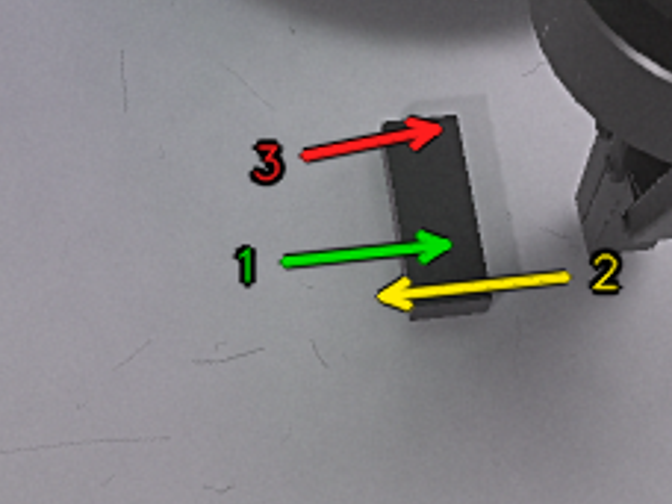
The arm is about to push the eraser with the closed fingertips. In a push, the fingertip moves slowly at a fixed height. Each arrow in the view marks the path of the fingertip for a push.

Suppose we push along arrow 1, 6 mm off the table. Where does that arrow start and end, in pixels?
From [285, 261] to [445, 244]

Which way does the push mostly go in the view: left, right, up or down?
right

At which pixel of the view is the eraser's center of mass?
[433, 215]

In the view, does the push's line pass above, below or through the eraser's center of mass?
Below it

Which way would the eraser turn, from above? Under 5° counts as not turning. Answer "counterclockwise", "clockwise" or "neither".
counterclockwise
